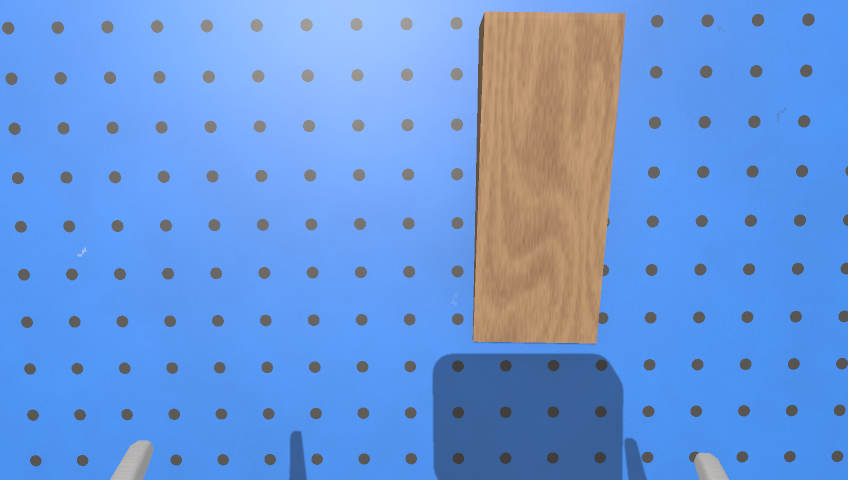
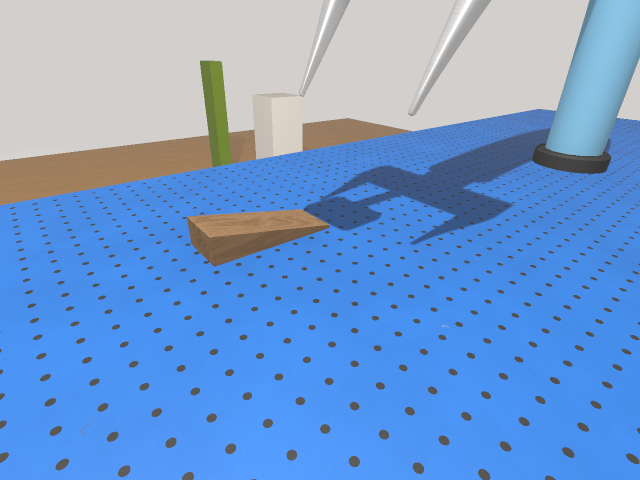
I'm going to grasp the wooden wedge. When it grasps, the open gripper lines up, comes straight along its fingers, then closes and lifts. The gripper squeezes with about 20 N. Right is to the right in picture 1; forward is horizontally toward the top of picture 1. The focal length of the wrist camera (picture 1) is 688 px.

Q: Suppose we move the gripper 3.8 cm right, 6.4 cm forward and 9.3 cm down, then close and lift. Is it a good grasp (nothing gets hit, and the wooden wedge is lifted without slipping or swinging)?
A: Yes.

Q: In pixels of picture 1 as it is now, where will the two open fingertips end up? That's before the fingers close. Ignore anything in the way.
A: [378, 139] and [708, 145]

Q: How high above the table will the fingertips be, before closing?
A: 0.9 cm

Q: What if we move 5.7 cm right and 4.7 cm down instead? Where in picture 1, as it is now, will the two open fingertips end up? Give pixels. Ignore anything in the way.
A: [440, 376] and [844, 385]

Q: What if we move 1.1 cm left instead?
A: [96, 446] and [638, 457]

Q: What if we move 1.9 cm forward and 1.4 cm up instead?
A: [115, 371] and [731, 385]

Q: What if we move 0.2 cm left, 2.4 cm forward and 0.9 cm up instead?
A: [115, 335] and [708, 348]
